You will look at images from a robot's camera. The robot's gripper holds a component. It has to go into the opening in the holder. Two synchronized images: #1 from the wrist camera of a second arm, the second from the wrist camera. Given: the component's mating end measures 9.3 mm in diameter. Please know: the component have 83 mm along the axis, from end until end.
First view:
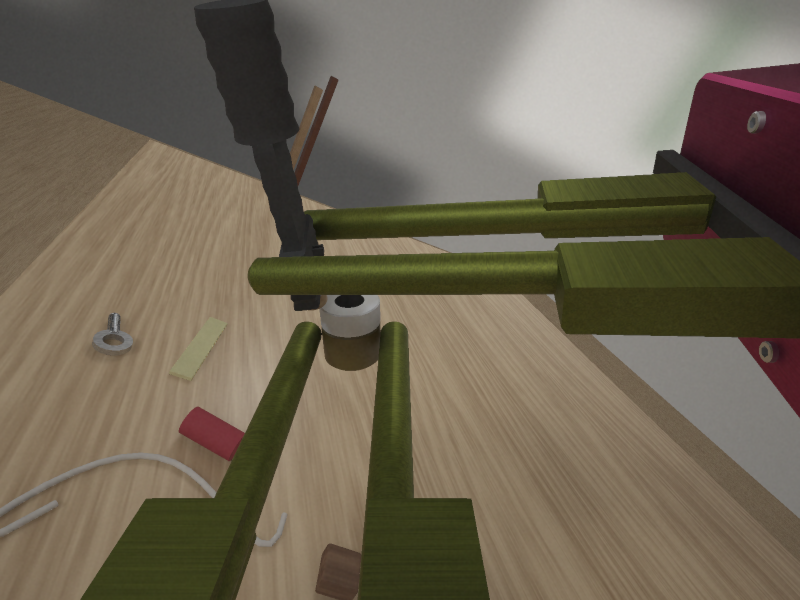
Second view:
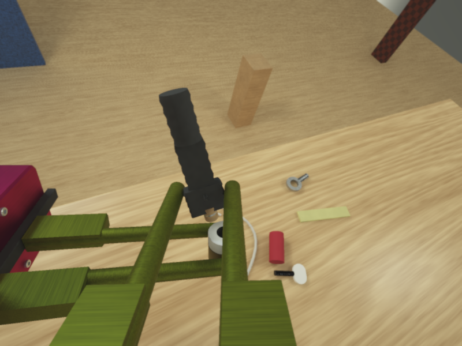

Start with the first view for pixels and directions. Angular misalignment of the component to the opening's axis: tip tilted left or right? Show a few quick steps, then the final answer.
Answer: Tip at (314, 301)
50 mm back along its center line: (274, 157)
If it were straight, that would be at (296, 145)
The difference has a component of 20.6 px left
At about 3.84 px/mm, that's 20.6 / 3.84 = 5.4 mm
Its back end leans asin(5.4 / 50) = 6° that way, so its tip points right
Final answer: right

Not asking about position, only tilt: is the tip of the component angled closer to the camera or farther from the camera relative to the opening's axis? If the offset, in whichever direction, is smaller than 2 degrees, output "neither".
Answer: farther

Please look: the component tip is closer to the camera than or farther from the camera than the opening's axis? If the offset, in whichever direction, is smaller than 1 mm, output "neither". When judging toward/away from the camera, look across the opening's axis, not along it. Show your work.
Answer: The first view: tip at (314, 301), opening at (349, 300)
The second view: tip at (211, 217), opening at (224, 232)
Let g be the gap along the axis, d the offset away from the first view's camera, and s the offset to the right in the first view
s ≈ -12.1 mm
In the first view it looks 0.4 mm out along the axis: 0.87 g + 0.49 d + 0.02 s = 0.4
In the second view it looks -8.9 mm across the axis (right is positive): 0.93 d + 0.38 s = -8.9
Solving: g = 3.3 mm, d = -4.6 mm
Final answer: closer
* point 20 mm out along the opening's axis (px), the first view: (346, 247)
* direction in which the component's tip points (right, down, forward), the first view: [0.07, 0.74, 0.67]
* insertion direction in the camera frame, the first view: [0.00, 0.87, 0.49]
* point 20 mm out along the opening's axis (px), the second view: (225, 208)
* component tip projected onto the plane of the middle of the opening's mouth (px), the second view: (211, 221)
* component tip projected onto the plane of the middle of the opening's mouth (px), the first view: (315, 310)
